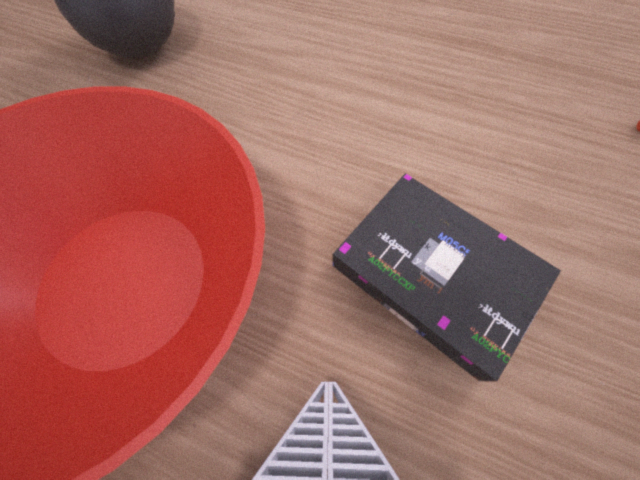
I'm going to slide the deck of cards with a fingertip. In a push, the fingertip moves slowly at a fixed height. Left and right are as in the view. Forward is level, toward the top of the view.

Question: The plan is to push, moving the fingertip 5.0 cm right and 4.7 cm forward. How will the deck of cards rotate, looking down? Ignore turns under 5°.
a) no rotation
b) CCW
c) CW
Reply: a
